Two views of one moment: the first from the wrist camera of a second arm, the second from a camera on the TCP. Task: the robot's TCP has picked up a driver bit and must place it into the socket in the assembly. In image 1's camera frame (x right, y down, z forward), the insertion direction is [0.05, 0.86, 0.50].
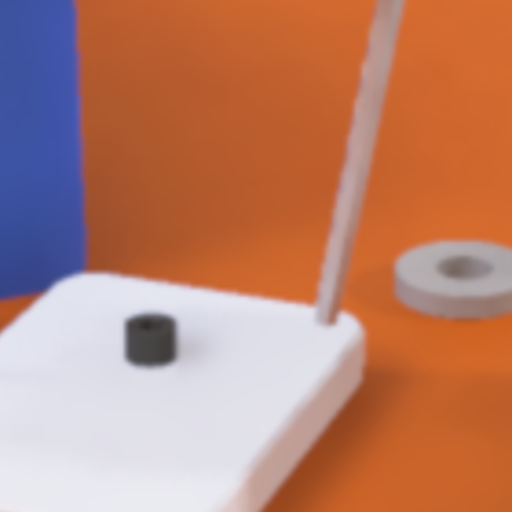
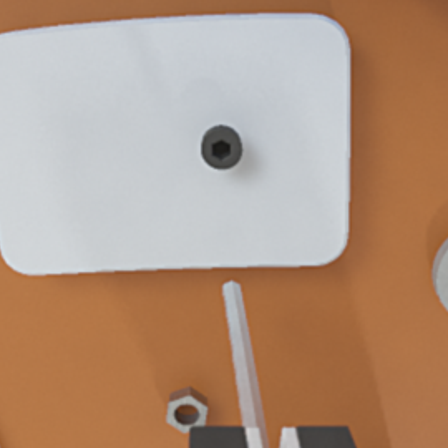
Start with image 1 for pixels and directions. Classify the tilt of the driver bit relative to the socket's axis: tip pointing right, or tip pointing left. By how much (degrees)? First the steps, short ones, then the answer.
Tip at [325, 322]
30 mm back along its center line: [363, 132]
If it were straight, that would be at [328, 131]
The difference has a component of 35.5 px right
At about 7.09 px/mm, that's 35.5 / 7.09 = 5.0 mm
Its back end leans asin(5.0 / 30) = 10° that way, so its tip points left
=> 10 degrees left
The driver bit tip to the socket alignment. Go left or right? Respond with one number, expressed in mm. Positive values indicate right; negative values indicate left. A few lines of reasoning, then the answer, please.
Tip at [325, 322], socket at [150, 324]
Gap along the axis ≈ 4.6 mm
Pushed straight in, it lands at [324, 349]
Its miss has a component of 173.9 px right
Scale that way ≈ 6.58 px/mm
Offset = 173.9 / 6.58 = 26.4 mm
=> -26.4
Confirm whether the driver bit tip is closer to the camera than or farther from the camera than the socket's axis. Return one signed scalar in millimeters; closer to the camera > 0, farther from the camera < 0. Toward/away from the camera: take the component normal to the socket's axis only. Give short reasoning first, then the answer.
Image 1: tip at [325, 322], socket at [150, 324]
Image 2: tip at [231, 288], socket at [221, 150]
Let g be the gap along the axis, d the offset away from image 1's camera, and s the offset to the right in image 1
s ≈ 26.4 mm
In image 1 it looks -0.5 mm out along the axis: 0.9 g + 0.43 d - 0.02 s = -0.5
In image 2 it looks 1.6 mm across the axis (right is positive): 0.92 d + 0.4 s = 1.6
Solving: g = 4.7 mm, d = -9.7 mm
=> 9.7
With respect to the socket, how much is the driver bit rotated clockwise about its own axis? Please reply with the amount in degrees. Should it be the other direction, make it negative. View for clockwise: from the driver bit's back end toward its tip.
4
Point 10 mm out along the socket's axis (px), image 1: [148, 264]
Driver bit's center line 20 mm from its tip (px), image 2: [240, 344]
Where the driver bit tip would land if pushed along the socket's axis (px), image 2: [230, 280]
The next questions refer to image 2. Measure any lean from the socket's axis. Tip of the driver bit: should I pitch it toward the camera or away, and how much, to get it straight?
Away, 9°
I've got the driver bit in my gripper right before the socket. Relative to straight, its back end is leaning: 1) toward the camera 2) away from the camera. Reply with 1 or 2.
2
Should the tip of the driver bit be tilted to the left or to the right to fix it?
The tip should be tilted to the right.
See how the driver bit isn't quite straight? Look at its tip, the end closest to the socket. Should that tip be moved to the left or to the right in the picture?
Right
